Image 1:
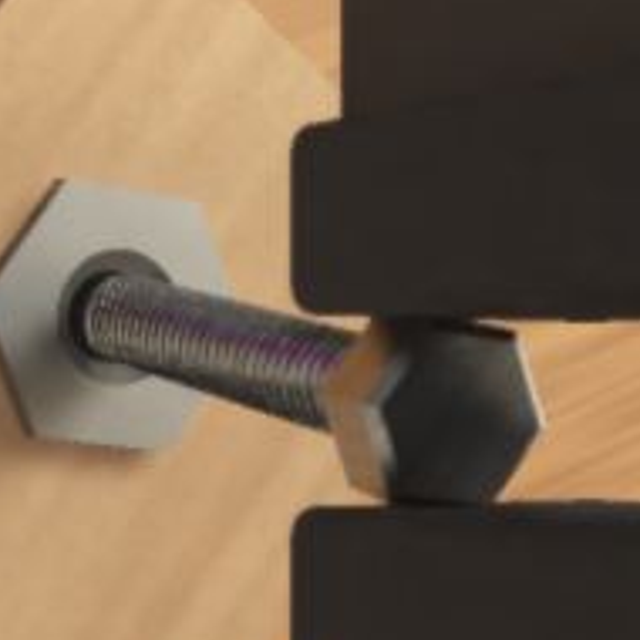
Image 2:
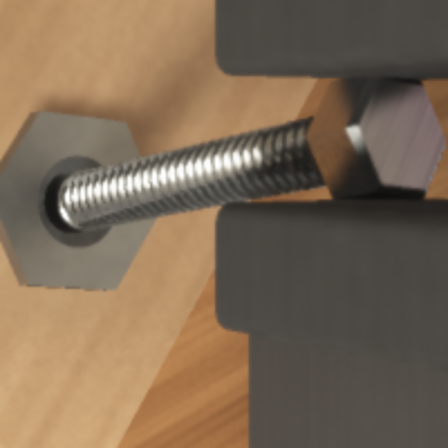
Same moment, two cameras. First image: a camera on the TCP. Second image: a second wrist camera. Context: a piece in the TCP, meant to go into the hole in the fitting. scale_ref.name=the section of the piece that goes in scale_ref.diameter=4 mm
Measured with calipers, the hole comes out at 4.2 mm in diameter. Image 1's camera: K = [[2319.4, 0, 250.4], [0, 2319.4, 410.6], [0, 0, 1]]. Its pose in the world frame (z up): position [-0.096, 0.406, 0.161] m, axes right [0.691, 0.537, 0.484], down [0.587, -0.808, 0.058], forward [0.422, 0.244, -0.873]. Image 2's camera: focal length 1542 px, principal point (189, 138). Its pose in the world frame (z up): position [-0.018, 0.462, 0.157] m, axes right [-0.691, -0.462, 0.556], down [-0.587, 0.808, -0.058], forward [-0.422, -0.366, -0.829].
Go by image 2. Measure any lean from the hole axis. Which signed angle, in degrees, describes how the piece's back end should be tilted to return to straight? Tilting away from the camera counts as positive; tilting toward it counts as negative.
-4°

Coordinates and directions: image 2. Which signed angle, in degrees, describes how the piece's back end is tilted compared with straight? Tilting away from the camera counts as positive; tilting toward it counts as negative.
+4°

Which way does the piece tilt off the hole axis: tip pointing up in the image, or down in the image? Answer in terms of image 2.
down

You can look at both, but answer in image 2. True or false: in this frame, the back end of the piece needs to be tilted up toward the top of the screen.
False
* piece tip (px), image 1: (122, 317)
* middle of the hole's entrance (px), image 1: (119, 317)
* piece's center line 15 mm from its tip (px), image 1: (267, 360)
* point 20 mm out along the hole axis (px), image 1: (354, 329)
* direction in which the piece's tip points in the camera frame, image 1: [-0.42, -0.15, 0.89]
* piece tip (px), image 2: (81, 201)
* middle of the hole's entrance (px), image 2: (78, 201)
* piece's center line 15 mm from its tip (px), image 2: (222, 172)
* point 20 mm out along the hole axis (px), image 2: (257, 193)
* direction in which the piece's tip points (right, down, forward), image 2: [-0.60, 0.15, 0.78]
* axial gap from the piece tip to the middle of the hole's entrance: 0.3 mm
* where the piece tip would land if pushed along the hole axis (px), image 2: (78, 201)
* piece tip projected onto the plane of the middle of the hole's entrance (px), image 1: (119, 317)
